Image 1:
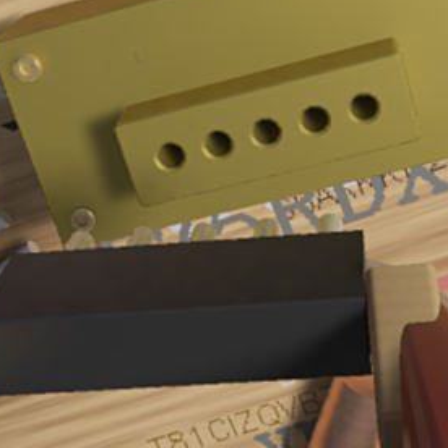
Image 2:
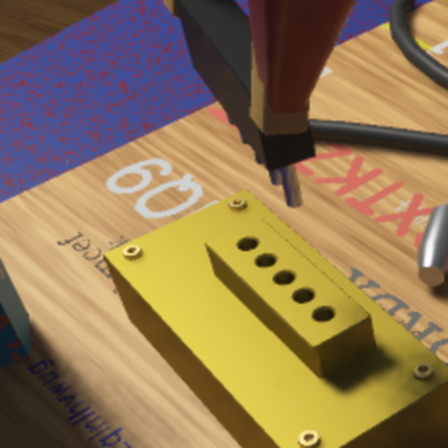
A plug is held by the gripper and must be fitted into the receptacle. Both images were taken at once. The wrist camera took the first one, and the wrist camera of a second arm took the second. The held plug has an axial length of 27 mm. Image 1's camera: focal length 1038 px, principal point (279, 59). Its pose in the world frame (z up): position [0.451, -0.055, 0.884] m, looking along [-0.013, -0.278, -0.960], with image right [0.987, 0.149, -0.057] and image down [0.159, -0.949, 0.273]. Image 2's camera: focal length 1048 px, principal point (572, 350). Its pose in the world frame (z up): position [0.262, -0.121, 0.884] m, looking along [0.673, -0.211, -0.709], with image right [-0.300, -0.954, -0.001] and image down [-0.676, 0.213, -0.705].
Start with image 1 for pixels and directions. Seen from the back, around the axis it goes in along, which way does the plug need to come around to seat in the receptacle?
Counterclockwise
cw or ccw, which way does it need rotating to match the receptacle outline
ccw
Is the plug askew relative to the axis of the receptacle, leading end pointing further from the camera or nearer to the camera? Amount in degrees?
nearer, 1 degree
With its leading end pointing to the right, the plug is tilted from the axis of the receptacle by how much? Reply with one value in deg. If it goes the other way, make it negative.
+1
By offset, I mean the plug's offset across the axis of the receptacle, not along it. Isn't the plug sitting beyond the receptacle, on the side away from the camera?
Yes
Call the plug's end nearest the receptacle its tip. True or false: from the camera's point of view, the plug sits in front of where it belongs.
False
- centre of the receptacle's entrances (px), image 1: (265, 132)
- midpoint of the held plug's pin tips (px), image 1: (204, 233)
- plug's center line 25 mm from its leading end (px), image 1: (171, 338)
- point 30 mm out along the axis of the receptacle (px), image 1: (250, 210)
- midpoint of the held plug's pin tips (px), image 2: (263, 160)
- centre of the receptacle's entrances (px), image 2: (284, 277)
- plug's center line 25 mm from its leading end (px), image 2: (235, 44)
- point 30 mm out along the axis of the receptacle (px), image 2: (255, 165)
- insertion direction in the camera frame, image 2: [0.00, 0.70, 0.71]
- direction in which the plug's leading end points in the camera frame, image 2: [-0.01, 0.70, 0.72]
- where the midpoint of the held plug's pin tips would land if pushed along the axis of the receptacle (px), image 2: (296, 290)
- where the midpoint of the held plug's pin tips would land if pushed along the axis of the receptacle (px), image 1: (231, 139)
